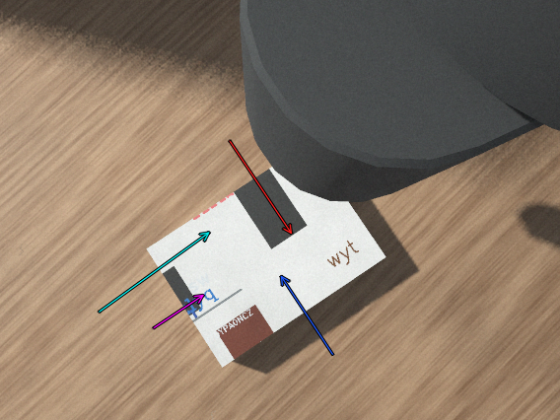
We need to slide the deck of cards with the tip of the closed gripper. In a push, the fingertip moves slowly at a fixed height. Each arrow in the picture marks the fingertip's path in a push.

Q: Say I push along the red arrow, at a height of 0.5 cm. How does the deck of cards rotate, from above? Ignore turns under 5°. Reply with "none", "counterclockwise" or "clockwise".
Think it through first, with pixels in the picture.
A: The push goes from [229, 141] to [291, 233].
In the picture, it goes mostly down.
The center of mass is at [265, 253].
The push's line passes right of the center of mass.
Pushing down, right of the center of mass, turns it clockwise.
Answer: clockwise
